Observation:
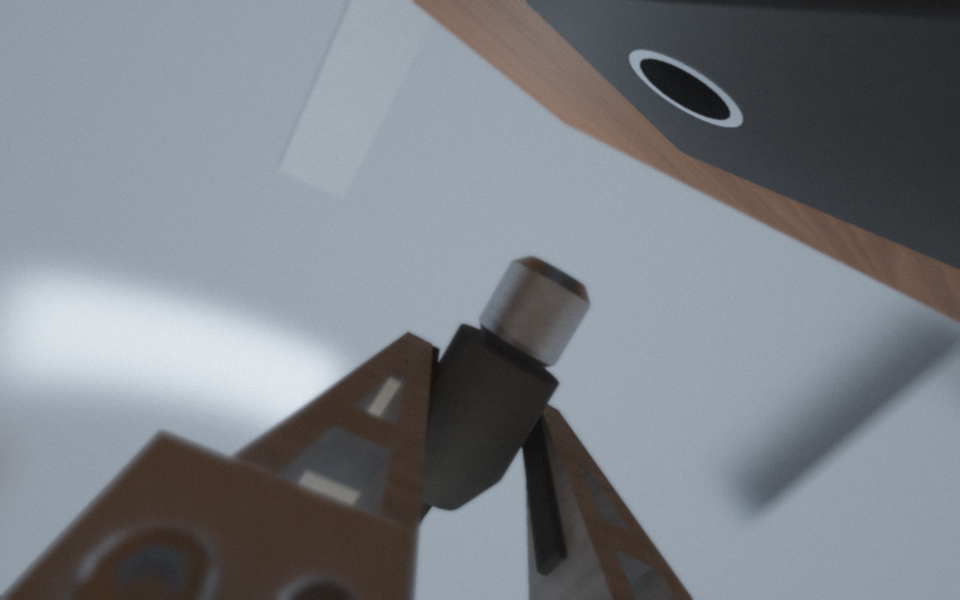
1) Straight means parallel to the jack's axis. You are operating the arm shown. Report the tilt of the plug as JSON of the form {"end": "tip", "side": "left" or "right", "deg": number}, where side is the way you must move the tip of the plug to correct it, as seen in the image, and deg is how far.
{"end": "tip", "side": "right", "deg": 6}

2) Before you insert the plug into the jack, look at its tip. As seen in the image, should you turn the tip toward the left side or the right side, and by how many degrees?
The right side, 6 degrees

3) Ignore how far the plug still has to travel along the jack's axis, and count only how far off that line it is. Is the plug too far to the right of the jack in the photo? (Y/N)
Y

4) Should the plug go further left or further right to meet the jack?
left

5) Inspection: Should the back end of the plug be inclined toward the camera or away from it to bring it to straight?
The back end should be inclined 14° away from the camera.

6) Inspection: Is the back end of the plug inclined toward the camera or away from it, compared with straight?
The back end is inclined 14° toward the camera.

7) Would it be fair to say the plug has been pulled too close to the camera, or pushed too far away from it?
pulled

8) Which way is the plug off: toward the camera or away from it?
Toward the camera, 3 mm.

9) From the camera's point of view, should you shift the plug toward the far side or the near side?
The far side
